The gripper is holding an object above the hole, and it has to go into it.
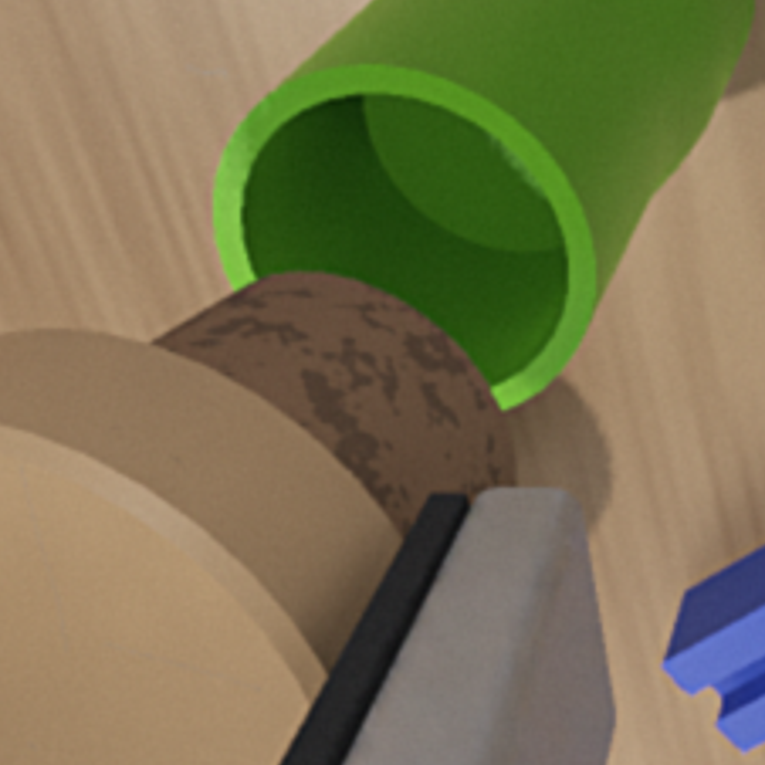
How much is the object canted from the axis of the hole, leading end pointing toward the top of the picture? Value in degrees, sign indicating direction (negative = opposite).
0

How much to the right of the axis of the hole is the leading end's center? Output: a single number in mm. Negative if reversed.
4.1

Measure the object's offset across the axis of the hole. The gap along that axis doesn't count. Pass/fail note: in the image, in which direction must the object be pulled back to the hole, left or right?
Left

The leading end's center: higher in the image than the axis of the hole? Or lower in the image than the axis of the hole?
lower

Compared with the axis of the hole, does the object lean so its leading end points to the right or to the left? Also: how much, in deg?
right, 12°

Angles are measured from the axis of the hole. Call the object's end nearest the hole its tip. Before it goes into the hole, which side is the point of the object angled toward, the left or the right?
It's angled toward the right.
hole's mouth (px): (406, 252)
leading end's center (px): (355, 432)
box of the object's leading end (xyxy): [195, 272, 516, 577]
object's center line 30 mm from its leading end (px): (80, 683)
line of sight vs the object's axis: 43°
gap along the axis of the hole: 27.6 mm
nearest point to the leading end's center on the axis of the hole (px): (289, 410)
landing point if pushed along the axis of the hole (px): (461, 272)
